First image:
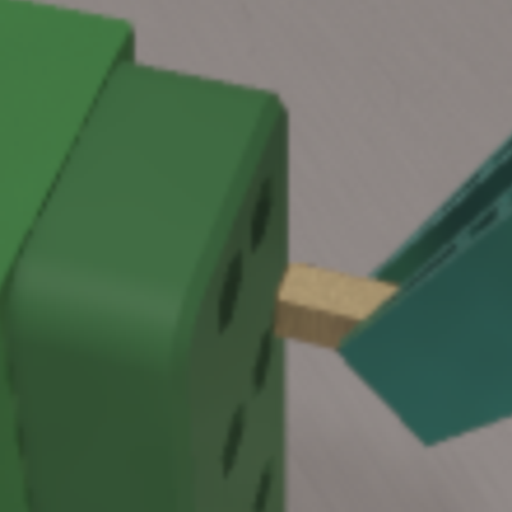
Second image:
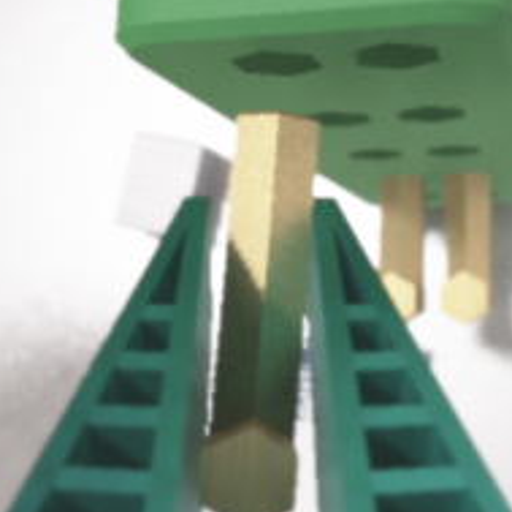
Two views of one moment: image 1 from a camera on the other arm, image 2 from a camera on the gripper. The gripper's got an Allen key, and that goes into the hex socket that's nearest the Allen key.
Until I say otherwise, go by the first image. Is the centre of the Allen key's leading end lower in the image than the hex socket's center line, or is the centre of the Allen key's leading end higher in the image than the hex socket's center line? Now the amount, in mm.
0.8 mm higher

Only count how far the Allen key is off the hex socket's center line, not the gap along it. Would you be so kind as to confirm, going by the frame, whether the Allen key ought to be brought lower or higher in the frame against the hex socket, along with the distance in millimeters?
Lower, 0.8 mm

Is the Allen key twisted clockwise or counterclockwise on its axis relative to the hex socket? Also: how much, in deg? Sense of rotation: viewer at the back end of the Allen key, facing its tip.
18 degrees clockwise

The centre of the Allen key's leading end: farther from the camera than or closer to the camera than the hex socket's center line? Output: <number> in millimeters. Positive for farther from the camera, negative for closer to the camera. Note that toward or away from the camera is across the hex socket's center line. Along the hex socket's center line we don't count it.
-0.2

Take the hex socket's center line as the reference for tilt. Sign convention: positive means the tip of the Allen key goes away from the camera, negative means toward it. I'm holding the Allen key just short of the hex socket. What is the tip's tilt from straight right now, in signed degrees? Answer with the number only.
3

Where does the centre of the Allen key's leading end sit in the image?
(283, 297)

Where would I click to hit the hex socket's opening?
(229, 292)

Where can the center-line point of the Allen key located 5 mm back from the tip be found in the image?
(324, 307)

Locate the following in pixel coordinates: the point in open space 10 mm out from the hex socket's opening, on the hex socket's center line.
(313, 312)

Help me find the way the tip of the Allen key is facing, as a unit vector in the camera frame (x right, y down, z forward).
[-0.94, -0.20, 0.29]

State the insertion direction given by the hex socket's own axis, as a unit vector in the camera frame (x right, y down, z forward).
[-0.95, -0.20, 0.23]

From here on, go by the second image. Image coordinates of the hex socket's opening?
(276, 64)

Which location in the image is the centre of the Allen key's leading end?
(277, 119)

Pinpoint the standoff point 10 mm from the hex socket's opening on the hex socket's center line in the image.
(274, 156)

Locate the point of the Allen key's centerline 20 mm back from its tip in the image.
(262, 311)

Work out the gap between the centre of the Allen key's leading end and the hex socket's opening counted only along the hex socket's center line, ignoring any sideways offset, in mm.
6.3

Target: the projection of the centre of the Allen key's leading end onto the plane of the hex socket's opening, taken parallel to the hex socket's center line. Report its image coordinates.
(279, 62)

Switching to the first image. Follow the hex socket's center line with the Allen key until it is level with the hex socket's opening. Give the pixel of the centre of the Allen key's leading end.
(231, 285)
